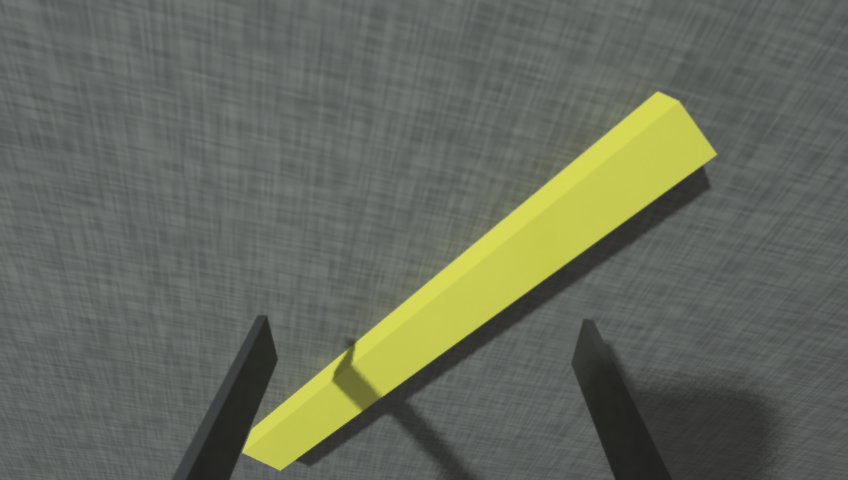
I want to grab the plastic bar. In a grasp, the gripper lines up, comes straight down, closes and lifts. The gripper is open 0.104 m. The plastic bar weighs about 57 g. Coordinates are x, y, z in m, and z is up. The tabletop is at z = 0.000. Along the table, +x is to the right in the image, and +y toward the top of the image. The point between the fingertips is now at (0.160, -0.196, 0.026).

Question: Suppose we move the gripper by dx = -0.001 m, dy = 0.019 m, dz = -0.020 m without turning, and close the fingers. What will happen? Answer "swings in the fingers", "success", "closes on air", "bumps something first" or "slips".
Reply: bumps something first
